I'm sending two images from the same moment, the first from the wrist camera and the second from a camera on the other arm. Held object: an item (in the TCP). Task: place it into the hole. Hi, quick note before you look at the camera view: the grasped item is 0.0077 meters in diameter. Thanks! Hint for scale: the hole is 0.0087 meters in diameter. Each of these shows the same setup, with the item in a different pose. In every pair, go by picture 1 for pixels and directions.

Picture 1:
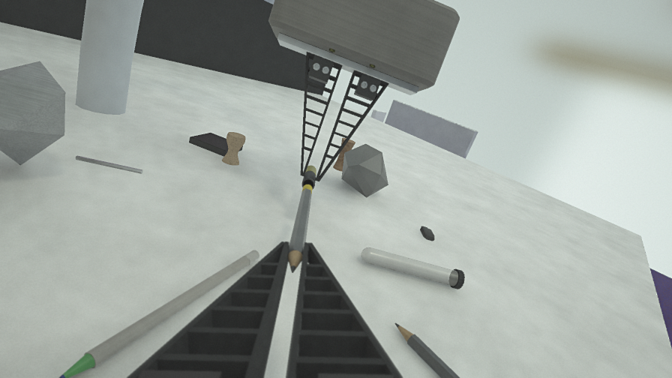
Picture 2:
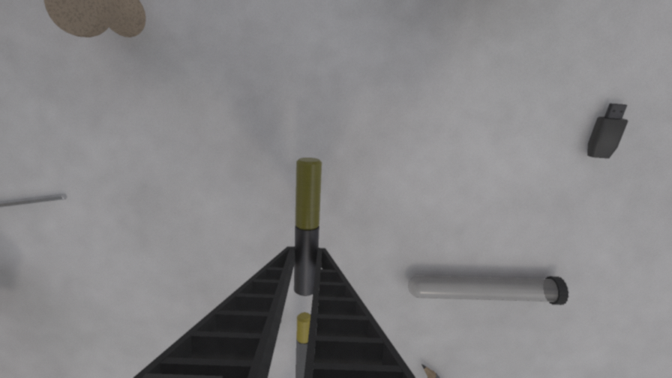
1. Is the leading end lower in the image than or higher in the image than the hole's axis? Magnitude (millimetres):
0.0 mm
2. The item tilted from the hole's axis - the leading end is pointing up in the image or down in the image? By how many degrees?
0.0°
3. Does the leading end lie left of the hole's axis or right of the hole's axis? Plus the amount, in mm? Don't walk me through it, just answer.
0.0 mm
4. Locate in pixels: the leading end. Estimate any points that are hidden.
[307, 188]
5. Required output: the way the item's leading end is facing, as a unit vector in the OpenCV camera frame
[-0.04, -0.24, 0.97]

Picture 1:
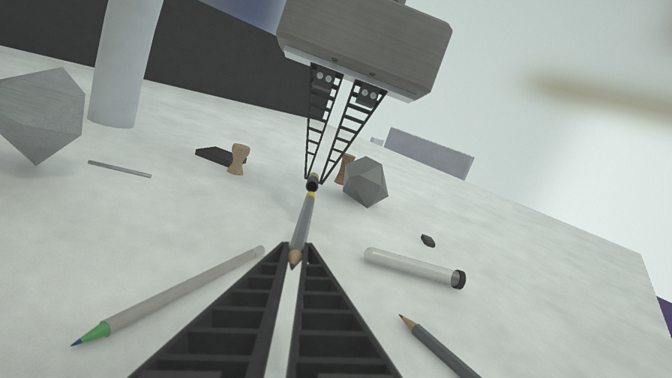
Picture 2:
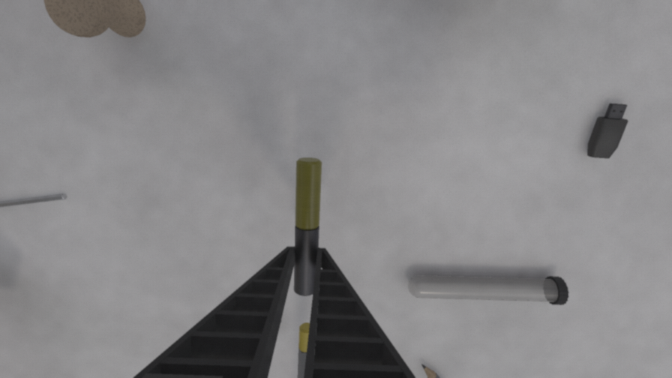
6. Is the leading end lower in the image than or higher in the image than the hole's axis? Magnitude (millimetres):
Lower, 4.1 mm
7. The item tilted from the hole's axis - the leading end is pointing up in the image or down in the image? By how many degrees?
Up, 2.0°
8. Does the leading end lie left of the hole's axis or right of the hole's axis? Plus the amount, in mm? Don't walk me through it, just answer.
Left, 0.3 mm
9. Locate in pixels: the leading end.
[310, 195]
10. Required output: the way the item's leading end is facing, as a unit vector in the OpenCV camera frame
[-0.02, -0.19, 0.98]

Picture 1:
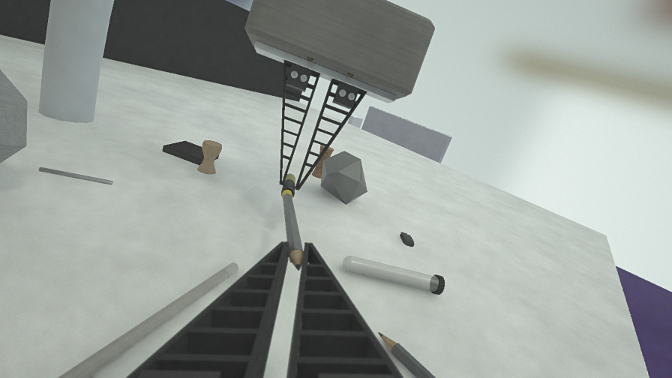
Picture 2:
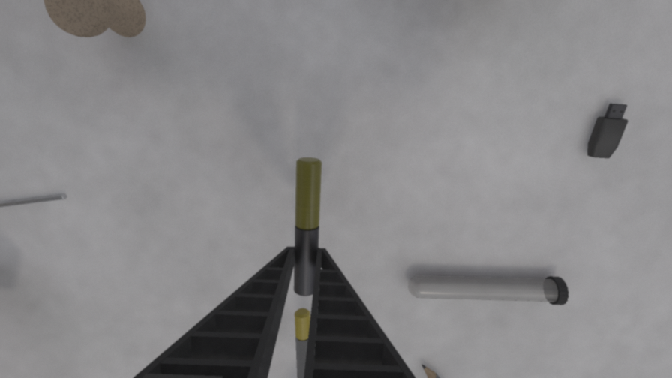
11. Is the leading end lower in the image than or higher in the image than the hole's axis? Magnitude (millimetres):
Higher, 2.3 mm
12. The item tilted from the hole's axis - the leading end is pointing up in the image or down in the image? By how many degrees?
Down, 1.0°
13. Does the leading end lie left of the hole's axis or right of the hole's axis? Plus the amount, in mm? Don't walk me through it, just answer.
Left, 0.3 mm
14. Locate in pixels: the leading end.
[287, 194]
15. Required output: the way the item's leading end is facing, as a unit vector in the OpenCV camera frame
[-0.17, -0.20, 0.96]
